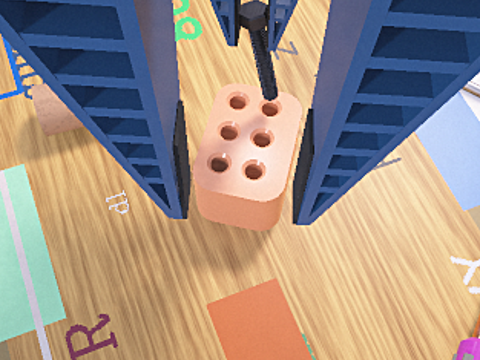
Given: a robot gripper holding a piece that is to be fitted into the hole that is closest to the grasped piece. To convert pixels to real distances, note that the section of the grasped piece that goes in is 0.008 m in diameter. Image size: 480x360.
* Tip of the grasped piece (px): x=270, y=95
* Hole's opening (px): x=270, y=107
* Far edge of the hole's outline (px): x=270, y=100
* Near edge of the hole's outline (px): x=269, y=114
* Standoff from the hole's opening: 11.5 mm
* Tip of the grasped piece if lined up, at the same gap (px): x=271, y=93
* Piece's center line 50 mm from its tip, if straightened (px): x=277, y=22
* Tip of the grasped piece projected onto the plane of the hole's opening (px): x=269, y=109
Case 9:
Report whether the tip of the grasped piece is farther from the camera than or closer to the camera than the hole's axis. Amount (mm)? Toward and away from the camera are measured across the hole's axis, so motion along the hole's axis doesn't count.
Closer, 1.0 mm
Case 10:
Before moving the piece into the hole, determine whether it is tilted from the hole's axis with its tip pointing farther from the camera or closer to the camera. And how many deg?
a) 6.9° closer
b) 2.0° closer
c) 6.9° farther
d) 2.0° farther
a
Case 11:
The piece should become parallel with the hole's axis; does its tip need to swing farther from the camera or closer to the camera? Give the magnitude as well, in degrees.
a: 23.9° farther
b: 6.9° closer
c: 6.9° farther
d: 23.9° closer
c
